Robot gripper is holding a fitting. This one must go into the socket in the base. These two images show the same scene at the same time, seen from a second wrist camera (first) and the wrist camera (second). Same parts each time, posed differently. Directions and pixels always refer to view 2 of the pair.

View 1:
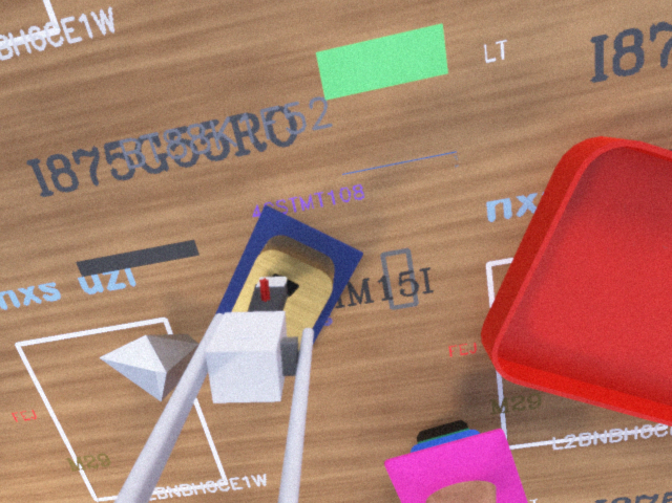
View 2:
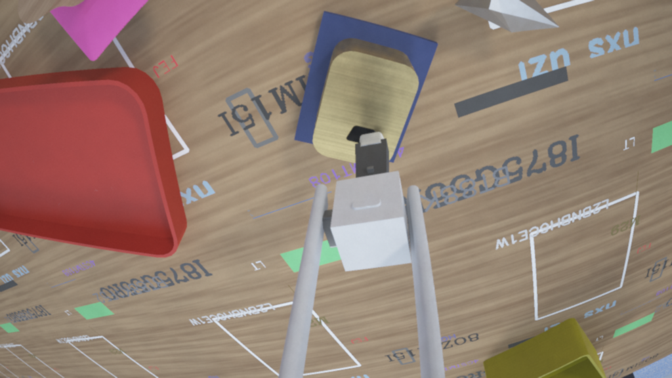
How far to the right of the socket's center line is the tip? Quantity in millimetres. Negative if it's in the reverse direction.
4
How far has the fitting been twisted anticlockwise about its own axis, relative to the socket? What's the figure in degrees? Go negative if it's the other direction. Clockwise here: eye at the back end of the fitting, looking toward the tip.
28
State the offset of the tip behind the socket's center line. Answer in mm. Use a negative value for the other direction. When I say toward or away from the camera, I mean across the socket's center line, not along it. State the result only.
2
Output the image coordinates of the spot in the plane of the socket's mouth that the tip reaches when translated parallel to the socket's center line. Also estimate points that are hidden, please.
(371, 137)
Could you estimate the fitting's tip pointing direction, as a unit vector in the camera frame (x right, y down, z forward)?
[0.08, -0.58, 0.81]

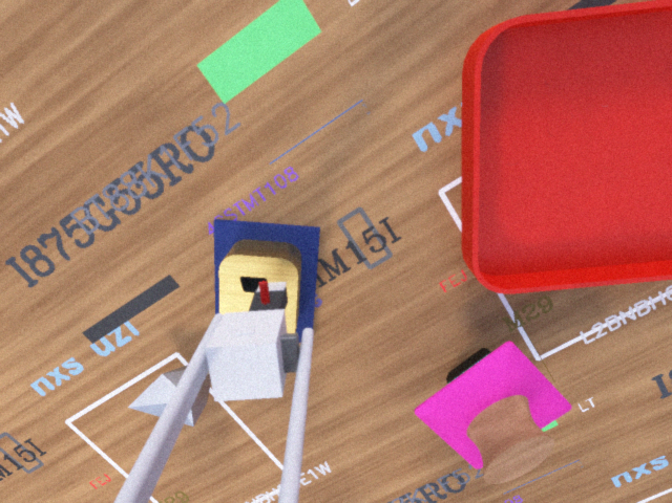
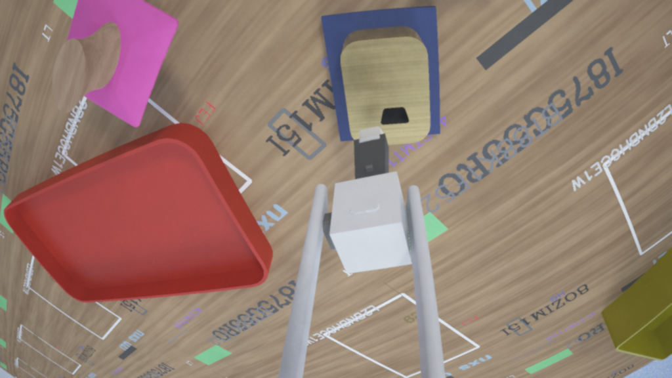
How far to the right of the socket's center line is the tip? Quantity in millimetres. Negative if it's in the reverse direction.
-10
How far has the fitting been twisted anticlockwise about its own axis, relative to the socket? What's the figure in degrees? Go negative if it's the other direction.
9
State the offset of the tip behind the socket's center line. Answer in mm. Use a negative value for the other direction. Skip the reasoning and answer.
3
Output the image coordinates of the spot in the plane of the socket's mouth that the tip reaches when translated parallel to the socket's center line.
(370, 124)
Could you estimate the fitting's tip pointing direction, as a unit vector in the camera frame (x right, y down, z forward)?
[0.07, -0.63, 0.78]

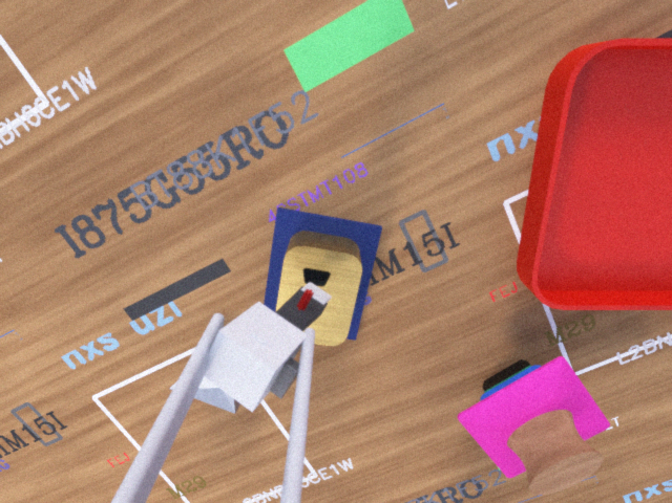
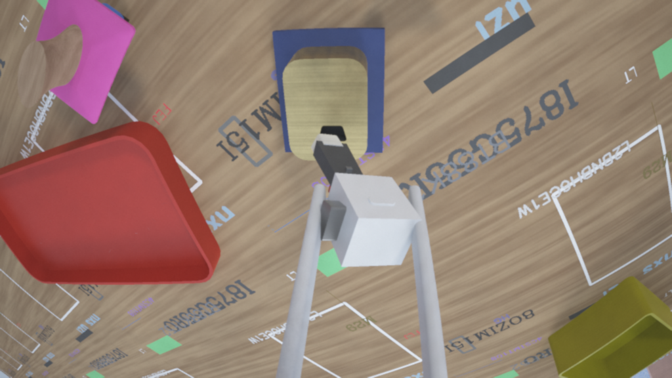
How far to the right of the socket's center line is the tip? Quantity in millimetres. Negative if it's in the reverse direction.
-2
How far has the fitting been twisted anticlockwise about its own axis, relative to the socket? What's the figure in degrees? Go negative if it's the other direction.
-17
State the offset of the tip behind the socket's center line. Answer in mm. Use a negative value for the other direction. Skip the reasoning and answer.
-2
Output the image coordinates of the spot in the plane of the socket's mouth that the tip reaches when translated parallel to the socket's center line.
(328, 128)
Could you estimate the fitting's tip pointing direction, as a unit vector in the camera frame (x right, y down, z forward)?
[-0.27, -0.56, 0.79]

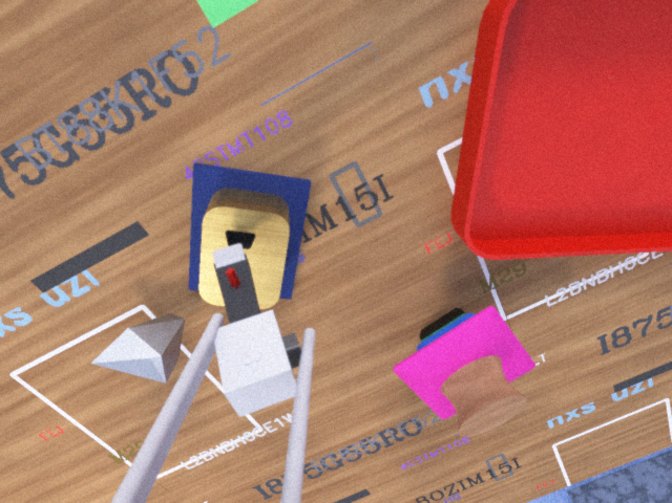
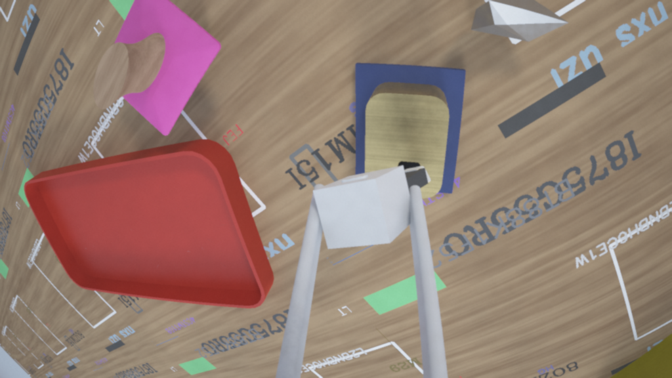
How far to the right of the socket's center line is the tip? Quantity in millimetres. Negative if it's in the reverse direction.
3
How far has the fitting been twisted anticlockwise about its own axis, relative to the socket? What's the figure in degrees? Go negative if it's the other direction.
20
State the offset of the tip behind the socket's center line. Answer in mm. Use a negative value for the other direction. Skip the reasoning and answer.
-2
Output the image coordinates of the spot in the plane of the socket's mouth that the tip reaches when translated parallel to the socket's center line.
(417, 166)
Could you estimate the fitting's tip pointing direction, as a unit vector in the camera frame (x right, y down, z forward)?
[0.48, -0.21, 0.85]

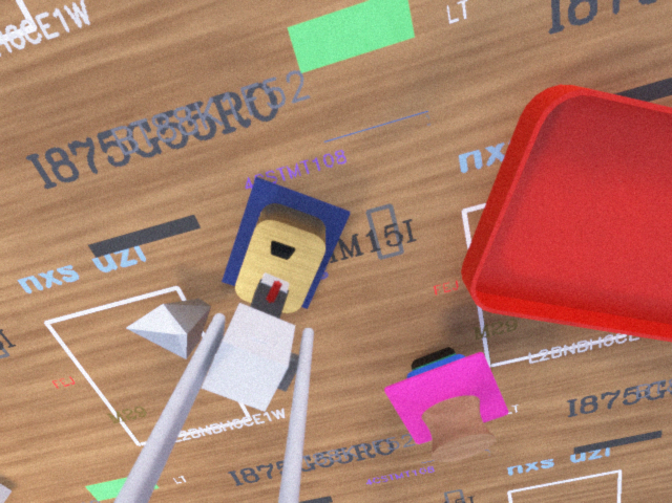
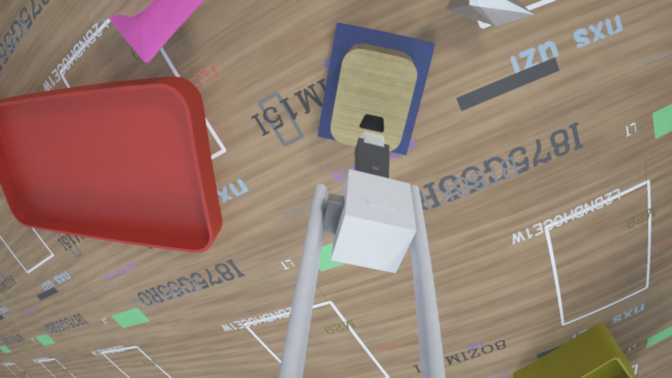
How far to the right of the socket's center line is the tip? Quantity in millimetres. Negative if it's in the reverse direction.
0
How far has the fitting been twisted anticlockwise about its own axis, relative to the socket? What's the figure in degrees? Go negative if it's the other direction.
-4
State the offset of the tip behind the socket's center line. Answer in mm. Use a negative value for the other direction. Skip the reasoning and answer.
-2
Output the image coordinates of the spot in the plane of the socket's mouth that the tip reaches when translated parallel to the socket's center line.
(373, 119)
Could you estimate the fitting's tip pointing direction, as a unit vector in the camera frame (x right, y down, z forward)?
[0.08, -0.58, 0.81]

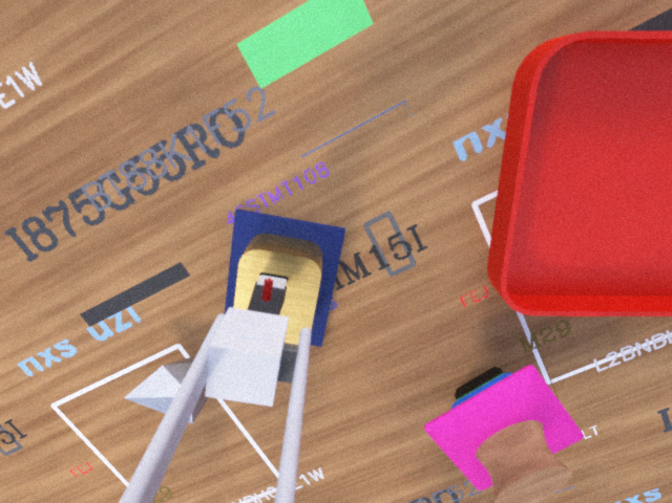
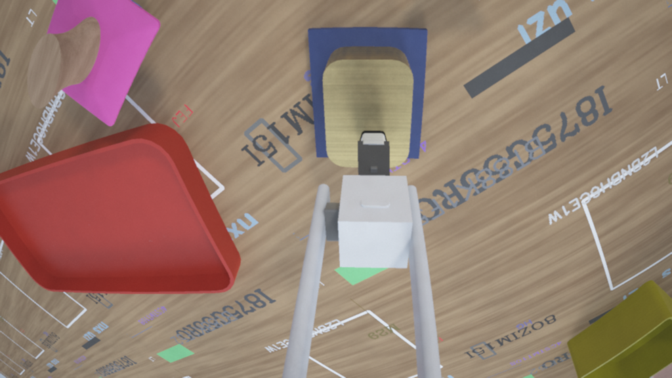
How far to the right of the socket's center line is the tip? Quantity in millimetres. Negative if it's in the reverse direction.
0
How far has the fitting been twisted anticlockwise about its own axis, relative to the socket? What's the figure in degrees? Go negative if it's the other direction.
0
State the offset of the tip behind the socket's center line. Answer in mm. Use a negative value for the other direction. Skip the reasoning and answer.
0
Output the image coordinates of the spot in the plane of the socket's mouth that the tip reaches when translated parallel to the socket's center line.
(373, 139)
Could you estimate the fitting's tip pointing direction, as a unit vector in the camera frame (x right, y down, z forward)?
[0.08, -0.58, 0.81]
